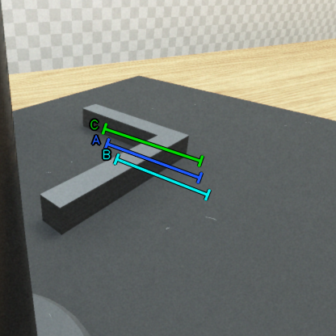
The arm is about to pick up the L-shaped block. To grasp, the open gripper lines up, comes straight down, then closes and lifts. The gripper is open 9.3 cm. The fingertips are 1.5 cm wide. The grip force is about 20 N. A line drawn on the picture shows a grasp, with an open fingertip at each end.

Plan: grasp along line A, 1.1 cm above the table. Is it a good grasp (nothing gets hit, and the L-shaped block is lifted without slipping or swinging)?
Yes
